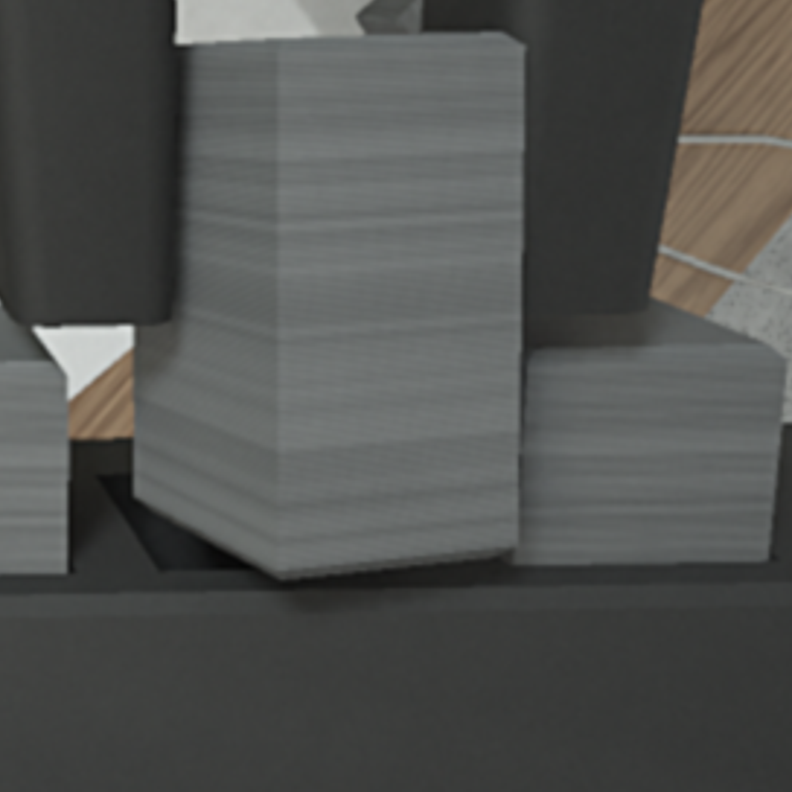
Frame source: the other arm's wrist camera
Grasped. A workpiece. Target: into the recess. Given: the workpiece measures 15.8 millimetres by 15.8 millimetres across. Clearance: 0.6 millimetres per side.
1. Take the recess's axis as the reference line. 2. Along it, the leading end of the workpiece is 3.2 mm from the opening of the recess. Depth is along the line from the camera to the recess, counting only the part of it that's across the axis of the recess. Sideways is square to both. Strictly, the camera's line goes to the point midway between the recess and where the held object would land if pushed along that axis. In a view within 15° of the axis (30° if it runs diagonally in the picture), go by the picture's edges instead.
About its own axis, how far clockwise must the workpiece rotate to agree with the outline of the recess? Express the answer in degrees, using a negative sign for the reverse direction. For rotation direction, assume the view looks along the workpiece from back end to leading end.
14
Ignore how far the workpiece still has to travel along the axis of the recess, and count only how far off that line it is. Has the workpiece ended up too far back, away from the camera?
No
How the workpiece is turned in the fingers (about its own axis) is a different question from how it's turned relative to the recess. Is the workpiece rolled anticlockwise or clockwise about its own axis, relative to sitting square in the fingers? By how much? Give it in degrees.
Anticlockwise, 14°
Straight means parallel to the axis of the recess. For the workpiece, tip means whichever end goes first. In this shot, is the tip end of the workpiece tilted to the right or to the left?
It's tilted to the right.
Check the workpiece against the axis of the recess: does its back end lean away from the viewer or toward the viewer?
Away
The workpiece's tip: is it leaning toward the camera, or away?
toward
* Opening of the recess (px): (246,516)
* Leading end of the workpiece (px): (312,531)
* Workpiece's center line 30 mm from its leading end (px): (314,55)
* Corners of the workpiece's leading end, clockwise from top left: (151,509), (338,492), (494,556), (281,579)
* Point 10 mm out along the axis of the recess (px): (250,380)
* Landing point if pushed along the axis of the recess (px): (310,578)
